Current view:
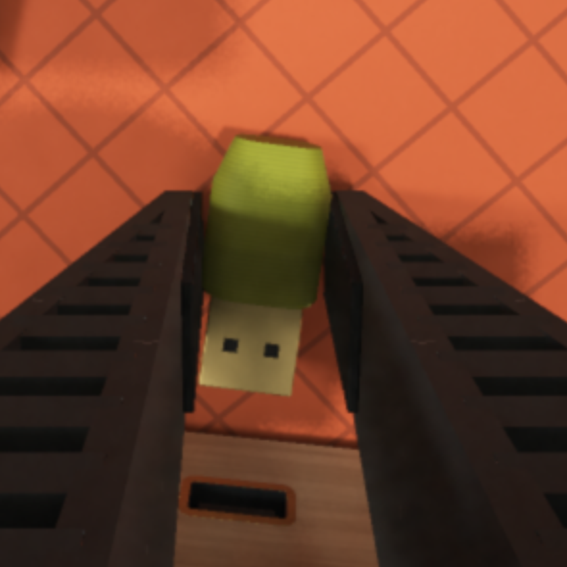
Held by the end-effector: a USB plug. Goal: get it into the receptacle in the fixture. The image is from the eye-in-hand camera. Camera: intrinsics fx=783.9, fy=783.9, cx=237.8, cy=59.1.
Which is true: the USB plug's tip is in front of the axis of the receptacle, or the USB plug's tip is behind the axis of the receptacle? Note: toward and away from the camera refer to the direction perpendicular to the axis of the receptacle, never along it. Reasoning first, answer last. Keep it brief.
Tip at [244, 383], receptacle at [237, 500]
Gap along the axis ≈ 12.7 mm
Pushed straight in, it lands at [236, 471]
Its miss has a component of 28.2 px away from the viewer
Scale that way ≈ 5.38 px/mm
Offset = 28.2 / 5.38 = 5.2 mm
=> Behind

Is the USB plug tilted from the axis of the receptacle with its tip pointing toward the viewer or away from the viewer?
Toward

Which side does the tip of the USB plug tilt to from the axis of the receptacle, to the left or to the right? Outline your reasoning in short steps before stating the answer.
Tip at [244, 383]
30 mm back along its center line: [276, 156]
If it were straight, that would be at [264, 162]
The difference has a component of 11.1 px to the right
At about 7.91 px/mm, that's 11.1 / 7.91 = 1.4 mm
Its tail end leans asin(1.4 / 30) = 3° that way, so its tip points to the left
=> Left

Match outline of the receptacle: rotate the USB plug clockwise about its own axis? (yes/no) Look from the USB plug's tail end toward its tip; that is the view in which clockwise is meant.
Yes

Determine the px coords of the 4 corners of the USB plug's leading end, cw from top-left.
[199, 370], [288, 382], [291, 397], [198, 385]

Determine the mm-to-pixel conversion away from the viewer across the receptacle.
5.7
